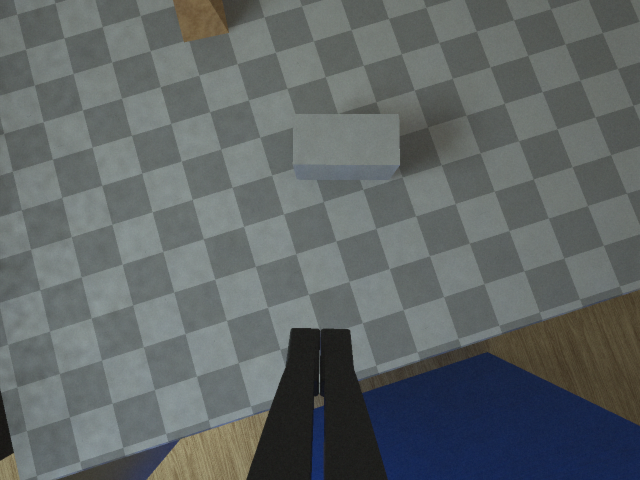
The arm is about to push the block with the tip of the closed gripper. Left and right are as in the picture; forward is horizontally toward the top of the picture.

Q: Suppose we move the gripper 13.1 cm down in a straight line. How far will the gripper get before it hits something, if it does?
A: All the way
